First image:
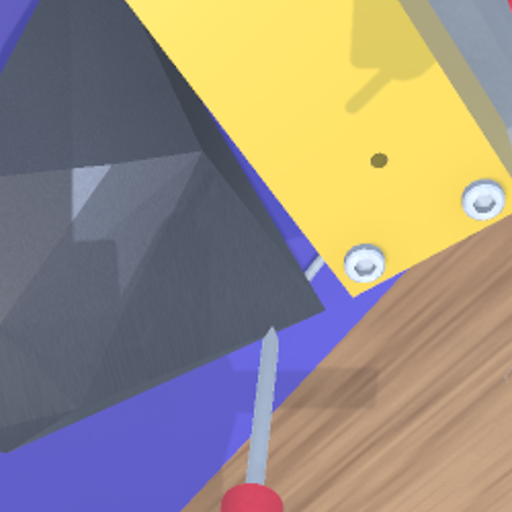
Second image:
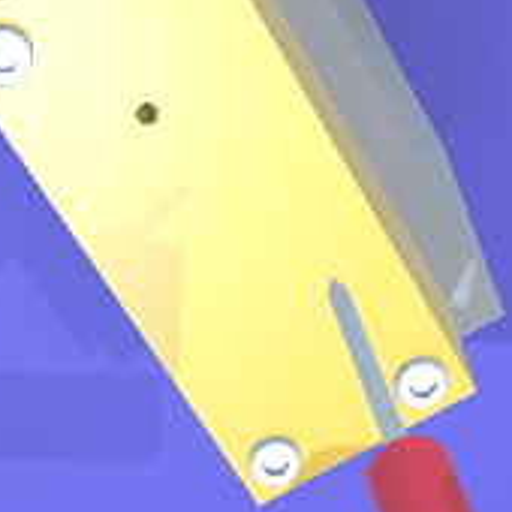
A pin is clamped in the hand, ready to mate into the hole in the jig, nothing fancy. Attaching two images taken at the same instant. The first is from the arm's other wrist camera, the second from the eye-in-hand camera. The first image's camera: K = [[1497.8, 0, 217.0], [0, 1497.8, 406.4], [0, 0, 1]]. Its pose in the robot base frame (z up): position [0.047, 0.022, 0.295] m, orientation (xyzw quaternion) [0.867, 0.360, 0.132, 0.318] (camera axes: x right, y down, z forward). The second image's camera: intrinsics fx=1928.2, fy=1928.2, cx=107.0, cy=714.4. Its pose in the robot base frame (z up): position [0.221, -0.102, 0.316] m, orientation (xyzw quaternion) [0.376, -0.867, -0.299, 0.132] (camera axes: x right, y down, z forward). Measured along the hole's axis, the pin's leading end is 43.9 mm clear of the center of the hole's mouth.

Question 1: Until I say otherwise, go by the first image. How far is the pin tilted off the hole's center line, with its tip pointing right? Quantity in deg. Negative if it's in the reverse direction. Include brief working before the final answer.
Tip at x=272, y=327
30 mm back along its center line: x=256, y=471
If it were straight, that would be at x=279, y=477
The difference has a component of 22.0 px left
At about 8.25 px/mm, that's 22.0 / 8.25 = 2.7 mm
Its back end leans asin(2.7 / 30) = 5° that way, so its tip points right
=> 5
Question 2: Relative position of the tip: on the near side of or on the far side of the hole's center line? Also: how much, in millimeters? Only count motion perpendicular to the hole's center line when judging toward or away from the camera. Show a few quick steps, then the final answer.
The first image: tip at x=272, y=327, hole at x=379, y=160
The second image: tip at x=332, y=278, hole at x=147, y=114
Let g be the gap along the axis, d the offset away from the first image's camera, and s the offset to the right in the first image
s ≈ -18.0 mm
In the first image it looks 19.7 mm out along the axis: 0.52 g + 0.85 d + 0.06 s = 19.7
In the second image it looks 17.4 mm out along the axis: 0.36 g - 0.93 d + 0.03 s = 17.4
Solving: g = 43.8 mm, d = -2.3 mm
=> near side, 2.3 mm
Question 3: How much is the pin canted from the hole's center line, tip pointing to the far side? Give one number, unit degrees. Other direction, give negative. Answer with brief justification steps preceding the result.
Tip at x=272, y=327
30 mm back along its center line: x=256, y=471
If it were straight, that would be at x=279, y=477
The difference has a component of 7.9 px to the near side
At about 6.08 px/mm, that's 7.9 / 6.08 = 1.3 mm
Its back end leans asin(1.3 / 30) = 2° that way, so its tip points to the far side
=> 2
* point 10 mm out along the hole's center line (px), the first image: x=384, y=194
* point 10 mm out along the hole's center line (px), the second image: x=149, y=146
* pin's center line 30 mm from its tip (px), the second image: x=393, y=433
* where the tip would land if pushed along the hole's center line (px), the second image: x=297, y=119
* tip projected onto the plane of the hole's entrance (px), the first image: x=264, y=160
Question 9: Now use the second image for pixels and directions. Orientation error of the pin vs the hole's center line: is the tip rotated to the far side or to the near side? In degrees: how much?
near side, 3°
